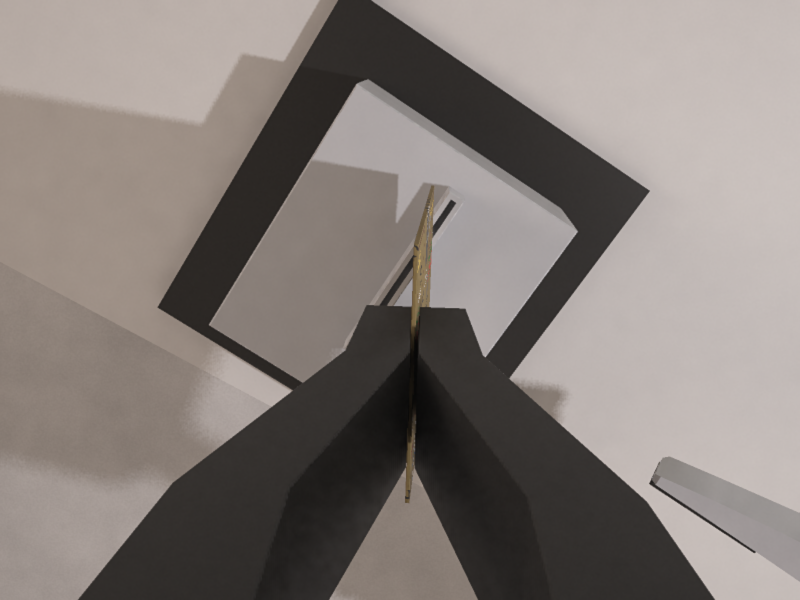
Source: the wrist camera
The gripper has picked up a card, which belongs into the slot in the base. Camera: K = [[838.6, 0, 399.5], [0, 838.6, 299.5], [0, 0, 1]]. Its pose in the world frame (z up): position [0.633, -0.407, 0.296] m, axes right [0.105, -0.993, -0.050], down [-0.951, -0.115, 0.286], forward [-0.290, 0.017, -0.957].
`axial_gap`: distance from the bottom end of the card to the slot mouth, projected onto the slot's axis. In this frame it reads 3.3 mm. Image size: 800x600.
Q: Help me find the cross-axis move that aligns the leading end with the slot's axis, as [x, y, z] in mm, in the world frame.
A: [-1.9, 8.0, 0.0]
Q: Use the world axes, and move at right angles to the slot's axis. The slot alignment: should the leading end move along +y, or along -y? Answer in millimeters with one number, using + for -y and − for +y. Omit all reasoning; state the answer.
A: -8.0
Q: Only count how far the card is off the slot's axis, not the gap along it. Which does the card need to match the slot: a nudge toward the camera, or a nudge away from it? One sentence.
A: It needs a nudge away from the camera.
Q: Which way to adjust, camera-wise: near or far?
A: Far.
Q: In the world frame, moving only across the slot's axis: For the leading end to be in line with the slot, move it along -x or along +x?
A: -x
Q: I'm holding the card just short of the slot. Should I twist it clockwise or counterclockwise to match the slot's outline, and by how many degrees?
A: Clockwise, 31 degrees.
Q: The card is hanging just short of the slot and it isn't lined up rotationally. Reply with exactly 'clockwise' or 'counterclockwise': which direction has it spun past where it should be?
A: counterclockwise
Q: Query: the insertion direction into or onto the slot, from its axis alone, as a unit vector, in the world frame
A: [0.00, 0.00, -1.00]
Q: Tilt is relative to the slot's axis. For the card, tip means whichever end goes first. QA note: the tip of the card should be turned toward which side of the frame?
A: Left
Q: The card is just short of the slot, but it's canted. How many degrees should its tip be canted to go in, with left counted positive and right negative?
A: +2°
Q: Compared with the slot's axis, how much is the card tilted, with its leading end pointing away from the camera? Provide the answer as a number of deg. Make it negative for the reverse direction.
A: +1
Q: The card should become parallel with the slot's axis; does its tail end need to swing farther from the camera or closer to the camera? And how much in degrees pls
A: 1 degree farther
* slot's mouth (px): [402, 277]
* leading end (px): [429, 277]
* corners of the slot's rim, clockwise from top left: [450, 200], [455, 204], [356, 349], [351, 346]
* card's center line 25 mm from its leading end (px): [425, 299]
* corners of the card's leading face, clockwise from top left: [431, 190], [434, 190], [427, 359], [424, 359]
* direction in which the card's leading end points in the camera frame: [0.07, -0.26, 0.96]
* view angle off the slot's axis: 15 degrees
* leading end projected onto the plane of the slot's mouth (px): [429, 274]
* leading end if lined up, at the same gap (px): [401, 280]
